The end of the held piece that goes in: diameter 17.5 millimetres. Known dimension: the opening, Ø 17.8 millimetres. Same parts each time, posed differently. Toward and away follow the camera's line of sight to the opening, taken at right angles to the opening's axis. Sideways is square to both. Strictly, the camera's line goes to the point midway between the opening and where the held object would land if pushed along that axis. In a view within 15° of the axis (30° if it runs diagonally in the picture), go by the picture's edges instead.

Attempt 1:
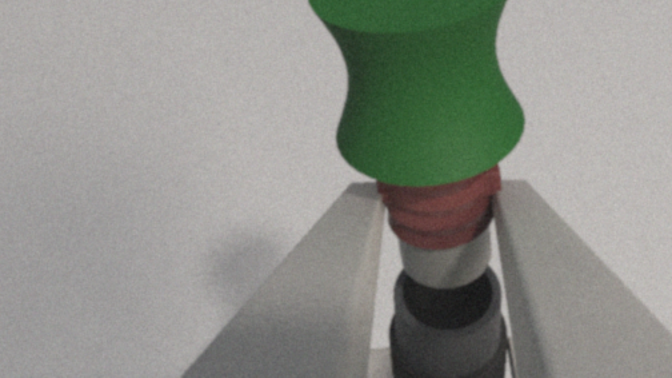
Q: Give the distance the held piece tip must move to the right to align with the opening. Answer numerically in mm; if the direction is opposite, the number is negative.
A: 0.0

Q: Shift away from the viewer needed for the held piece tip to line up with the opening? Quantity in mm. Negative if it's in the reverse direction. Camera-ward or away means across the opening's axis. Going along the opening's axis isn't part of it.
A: -1.9

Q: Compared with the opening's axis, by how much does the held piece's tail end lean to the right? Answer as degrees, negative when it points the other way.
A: -5

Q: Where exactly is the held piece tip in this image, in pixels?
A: (446, 255)

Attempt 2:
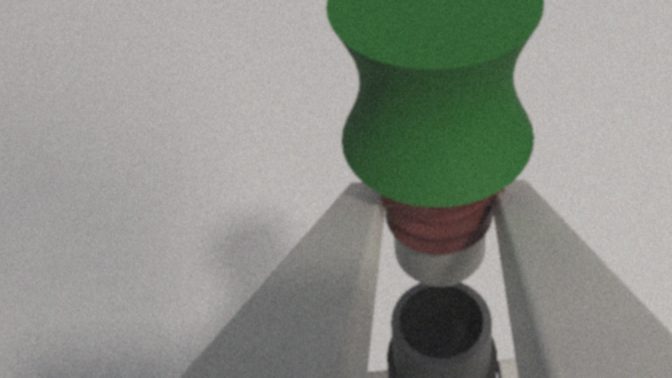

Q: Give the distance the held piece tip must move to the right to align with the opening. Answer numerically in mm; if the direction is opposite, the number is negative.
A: 0.0

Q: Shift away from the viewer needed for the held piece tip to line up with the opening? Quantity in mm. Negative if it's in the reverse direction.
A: 0.0

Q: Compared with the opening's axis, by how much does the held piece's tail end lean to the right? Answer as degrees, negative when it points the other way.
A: 0

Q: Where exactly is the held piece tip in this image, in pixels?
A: (439, 250)

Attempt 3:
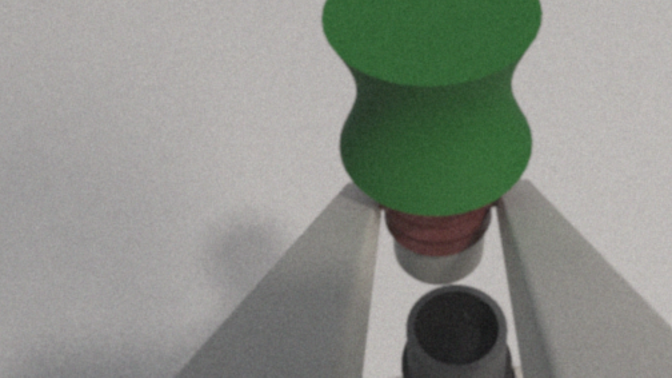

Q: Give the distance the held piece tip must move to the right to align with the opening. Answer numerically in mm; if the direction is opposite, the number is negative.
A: 3.4

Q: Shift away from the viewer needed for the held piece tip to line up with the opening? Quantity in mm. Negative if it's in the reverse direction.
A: -2.0

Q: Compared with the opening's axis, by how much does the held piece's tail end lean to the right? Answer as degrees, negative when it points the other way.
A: 0

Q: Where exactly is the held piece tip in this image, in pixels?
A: (438, 248)

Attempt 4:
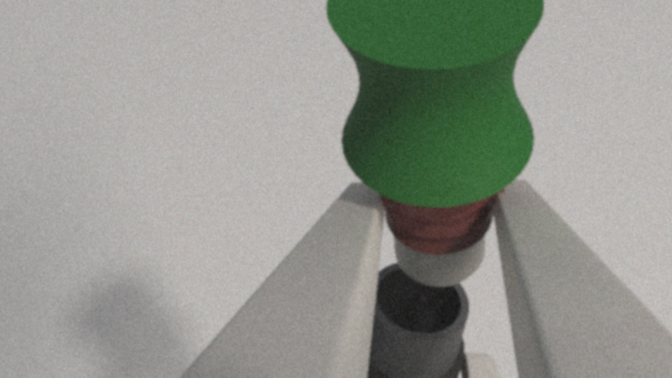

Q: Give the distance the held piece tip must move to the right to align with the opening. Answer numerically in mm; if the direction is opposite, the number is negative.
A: -1.8

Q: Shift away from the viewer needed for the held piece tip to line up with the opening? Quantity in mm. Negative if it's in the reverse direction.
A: 2.3

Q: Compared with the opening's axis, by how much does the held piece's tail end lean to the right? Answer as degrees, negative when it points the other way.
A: -10

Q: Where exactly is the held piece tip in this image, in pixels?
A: (439, 250)

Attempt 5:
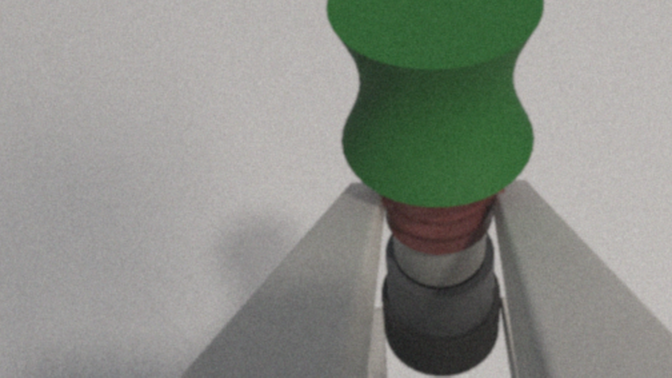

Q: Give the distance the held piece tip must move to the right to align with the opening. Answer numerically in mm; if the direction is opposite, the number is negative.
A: 0.0

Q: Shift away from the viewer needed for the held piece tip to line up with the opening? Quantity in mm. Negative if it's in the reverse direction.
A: -0.1

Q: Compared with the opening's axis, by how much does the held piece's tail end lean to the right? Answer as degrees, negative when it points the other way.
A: 0

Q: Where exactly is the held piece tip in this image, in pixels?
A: (439, 250)

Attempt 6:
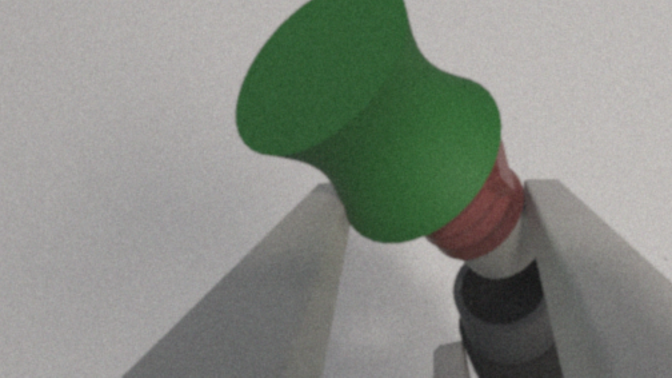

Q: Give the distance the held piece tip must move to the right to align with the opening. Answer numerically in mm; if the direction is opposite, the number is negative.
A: -3.4

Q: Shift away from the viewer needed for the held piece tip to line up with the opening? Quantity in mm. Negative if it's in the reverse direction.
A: 1.3

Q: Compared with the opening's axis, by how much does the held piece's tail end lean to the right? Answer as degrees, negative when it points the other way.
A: -20

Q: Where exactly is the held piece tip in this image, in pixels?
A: (505, 237)

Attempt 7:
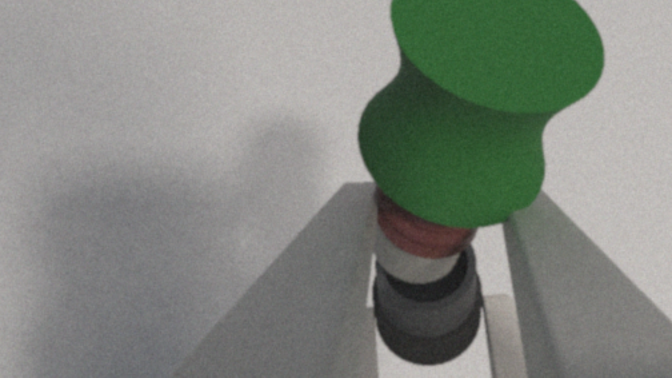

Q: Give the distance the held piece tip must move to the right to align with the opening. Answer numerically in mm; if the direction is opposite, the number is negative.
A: 2.2

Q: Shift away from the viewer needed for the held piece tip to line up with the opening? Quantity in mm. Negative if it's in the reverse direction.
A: 2.8

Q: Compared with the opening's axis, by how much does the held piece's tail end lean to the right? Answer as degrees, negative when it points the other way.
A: 14

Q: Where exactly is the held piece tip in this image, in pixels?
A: (413, 244)

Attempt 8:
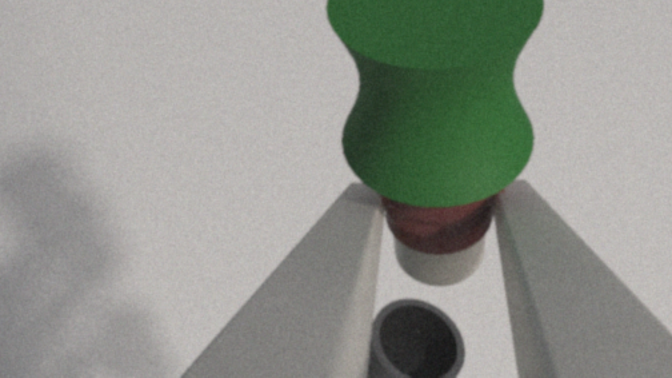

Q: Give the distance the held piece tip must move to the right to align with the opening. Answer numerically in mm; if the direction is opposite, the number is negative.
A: 5.3

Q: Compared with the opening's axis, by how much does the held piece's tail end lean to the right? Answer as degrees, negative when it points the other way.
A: -18

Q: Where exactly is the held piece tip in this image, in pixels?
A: (439, 250)
